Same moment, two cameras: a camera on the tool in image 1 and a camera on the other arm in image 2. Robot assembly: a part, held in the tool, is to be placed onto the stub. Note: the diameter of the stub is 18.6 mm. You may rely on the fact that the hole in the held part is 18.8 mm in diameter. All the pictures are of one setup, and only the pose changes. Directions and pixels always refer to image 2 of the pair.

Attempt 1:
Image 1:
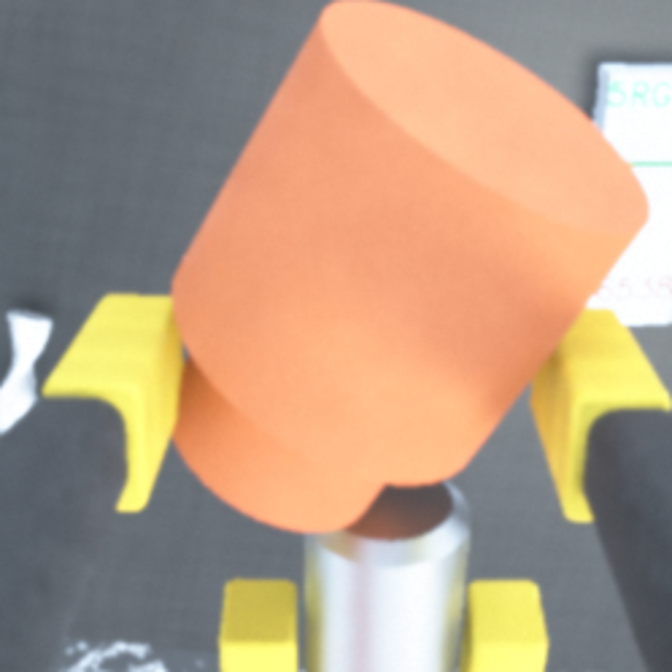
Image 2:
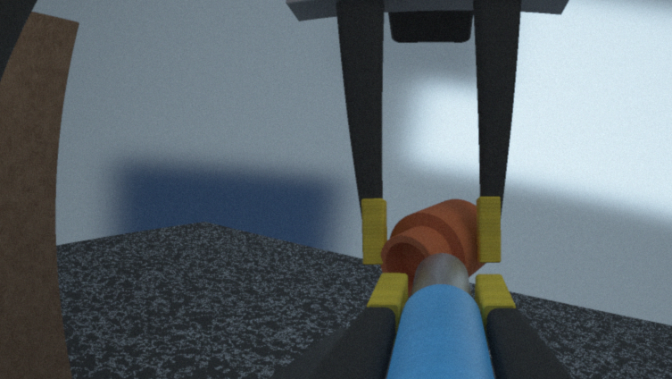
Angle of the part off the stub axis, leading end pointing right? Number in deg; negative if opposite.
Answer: -27

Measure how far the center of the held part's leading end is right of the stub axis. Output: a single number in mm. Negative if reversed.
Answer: -13.0
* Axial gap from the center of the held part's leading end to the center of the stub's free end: 8.1 mm

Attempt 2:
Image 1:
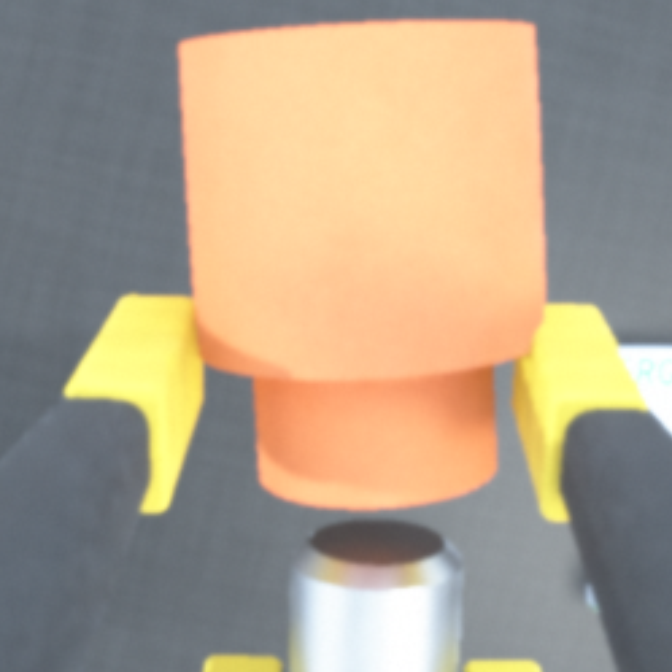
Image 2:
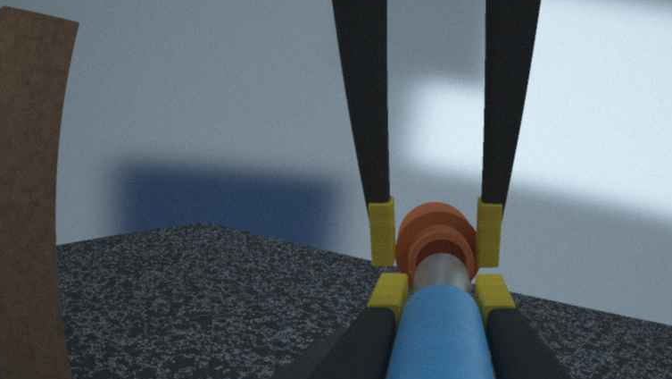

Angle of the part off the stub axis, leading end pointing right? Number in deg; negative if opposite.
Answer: +4

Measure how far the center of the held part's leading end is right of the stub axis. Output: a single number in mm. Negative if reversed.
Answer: -0.1
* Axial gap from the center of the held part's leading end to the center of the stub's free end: 8.5 mm

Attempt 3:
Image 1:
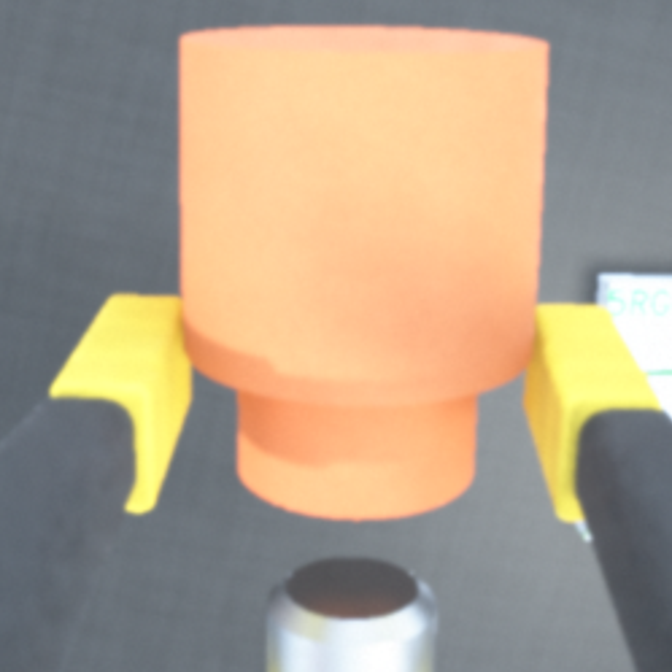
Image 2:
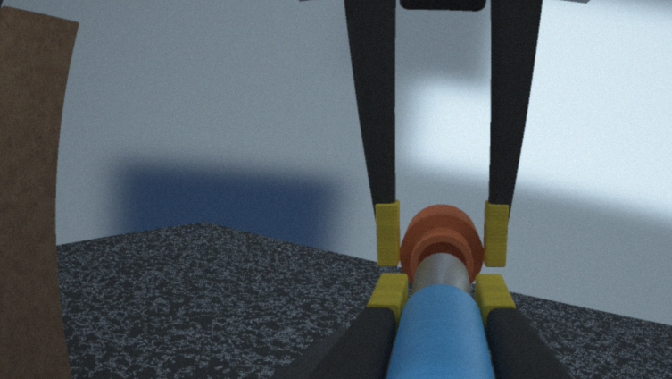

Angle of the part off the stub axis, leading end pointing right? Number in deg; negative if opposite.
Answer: 0

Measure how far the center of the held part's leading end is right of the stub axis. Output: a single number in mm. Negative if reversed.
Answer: +0.1
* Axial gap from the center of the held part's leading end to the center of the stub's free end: 14.1 mm

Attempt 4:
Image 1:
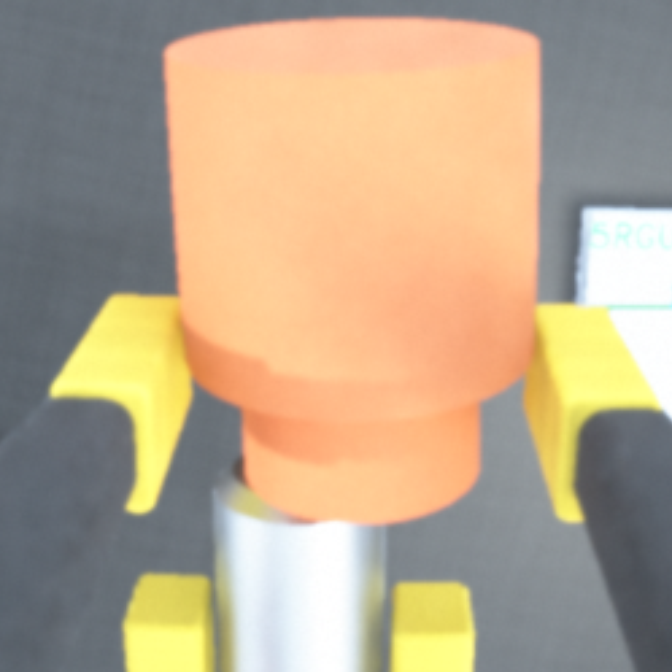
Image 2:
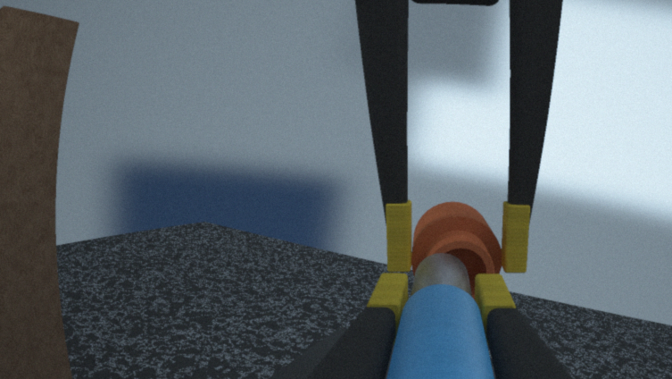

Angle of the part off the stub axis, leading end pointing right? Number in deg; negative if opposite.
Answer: +2

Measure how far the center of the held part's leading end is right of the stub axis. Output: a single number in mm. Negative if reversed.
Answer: +6.6
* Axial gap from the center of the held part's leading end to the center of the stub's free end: 0.9 mm
